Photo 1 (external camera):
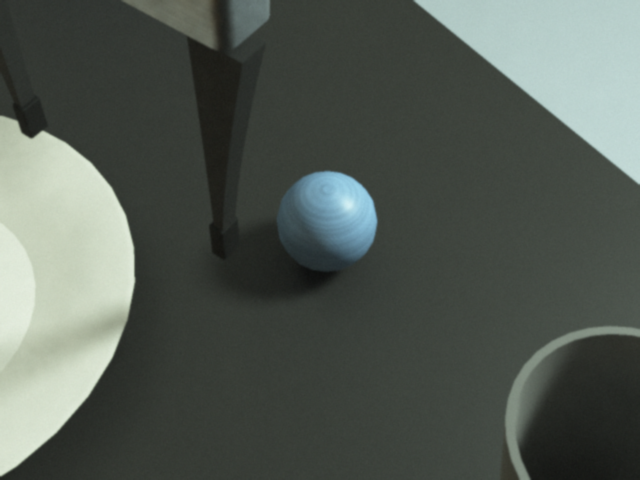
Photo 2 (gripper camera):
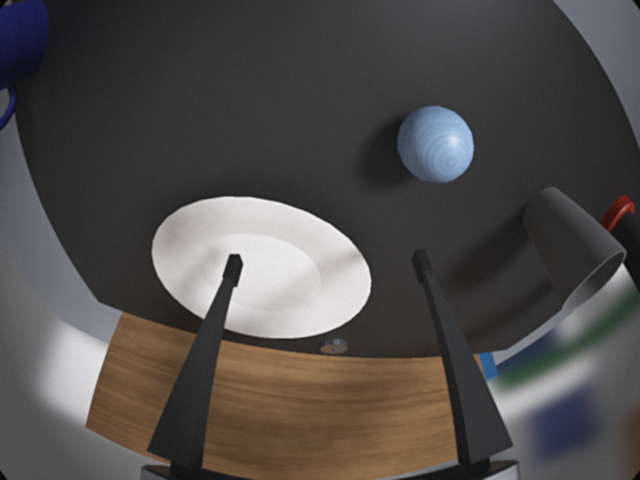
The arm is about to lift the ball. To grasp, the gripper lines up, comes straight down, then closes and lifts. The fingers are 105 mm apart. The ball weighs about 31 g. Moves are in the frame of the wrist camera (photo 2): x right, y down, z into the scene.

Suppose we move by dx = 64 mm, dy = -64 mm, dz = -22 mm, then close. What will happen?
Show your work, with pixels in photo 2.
Open fingertips: [350, 142] and [505, 156]
Their height above the table: 28 mm
Way in: clear.
The fingers overlap it by 18 mm from their tips.
Width at the pads: 44 mm
Once gripped, the pads press on it about 10° from head-on.
Weight: about 31 g
Center of mass: [435, 144], 1 mm horizontally from the middle of where it's gripped
The pads can hold that.
Answer: It's held firmly, and lifts cleanly.

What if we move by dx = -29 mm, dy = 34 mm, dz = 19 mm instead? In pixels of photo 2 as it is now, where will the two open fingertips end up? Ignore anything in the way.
[214, 301] and [360, 303]

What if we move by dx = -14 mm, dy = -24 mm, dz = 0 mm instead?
[221, 219] and [391, 214]

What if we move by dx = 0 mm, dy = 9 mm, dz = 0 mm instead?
[242, 273] and [412, 269]
